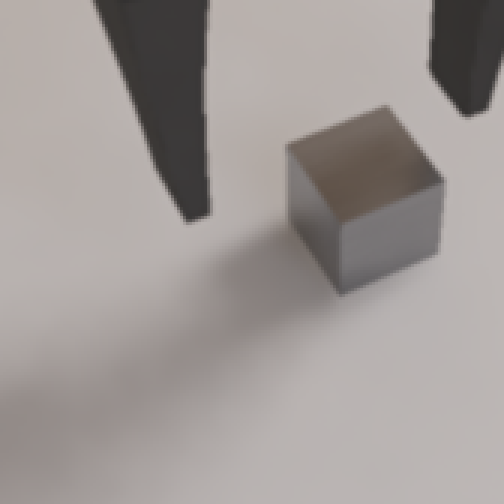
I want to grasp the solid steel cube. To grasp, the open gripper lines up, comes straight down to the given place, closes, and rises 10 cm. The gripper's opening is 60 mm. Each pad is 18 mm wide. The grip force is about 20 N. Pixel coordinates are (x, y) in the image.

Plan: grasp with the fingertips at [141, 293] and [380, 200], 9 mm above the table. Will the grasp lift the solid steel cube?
No.
